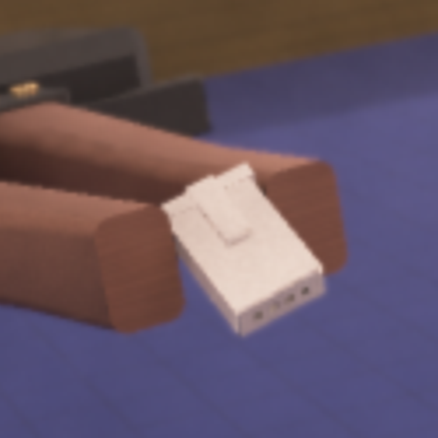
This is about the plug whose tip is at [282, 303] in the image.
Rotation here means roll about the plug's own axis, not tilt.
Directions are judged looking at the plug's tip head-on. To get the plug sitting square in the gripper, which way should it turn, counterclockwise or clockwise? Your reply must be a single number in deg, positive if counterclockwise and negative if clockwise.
-17
